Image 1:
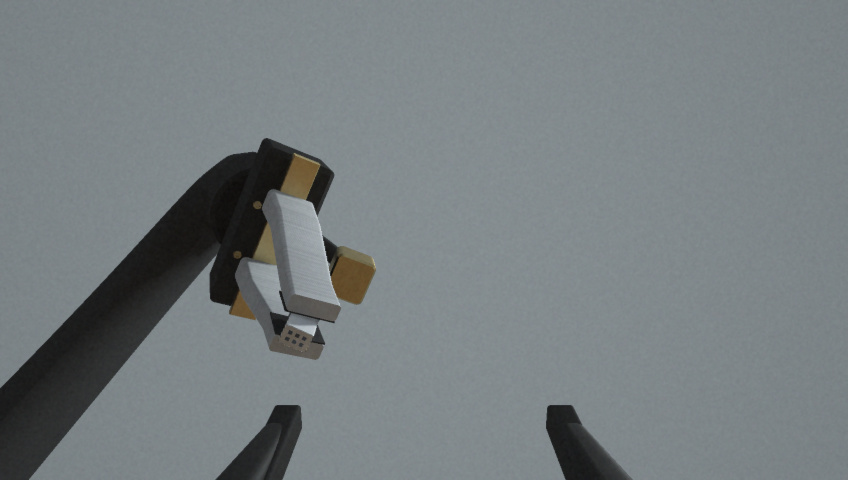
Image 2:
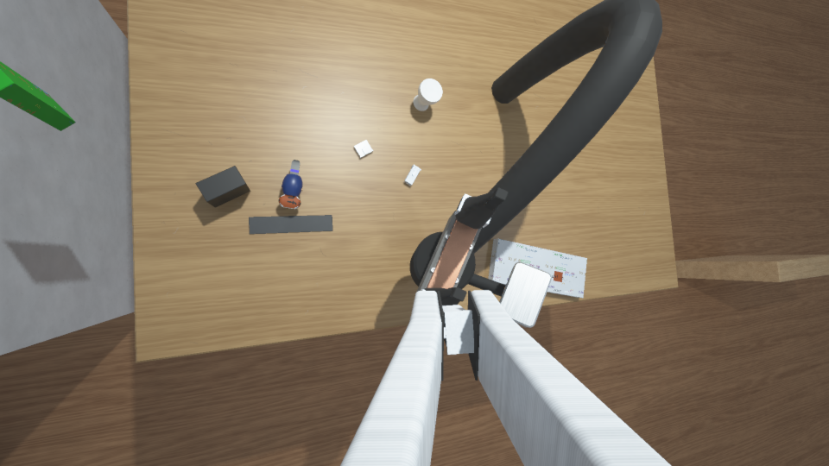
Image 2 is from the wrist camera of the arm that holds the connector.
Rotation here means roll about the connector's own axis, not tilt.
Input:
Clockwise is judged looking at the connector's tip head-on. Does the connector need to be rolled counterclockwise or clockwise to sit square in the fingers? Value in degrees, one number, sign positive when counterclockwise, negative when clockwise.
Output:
3
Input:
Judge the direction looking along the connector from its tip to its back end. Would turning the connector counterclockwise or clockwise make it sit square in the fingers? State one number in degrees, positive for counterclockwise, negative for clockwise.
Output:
3
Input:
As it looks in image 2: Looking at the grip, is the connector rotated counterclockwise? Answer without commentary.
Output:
yes
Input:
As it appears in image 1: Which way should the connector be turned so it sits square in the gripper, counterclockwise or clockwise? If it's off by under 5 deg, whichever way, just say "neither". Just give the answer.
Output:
neither
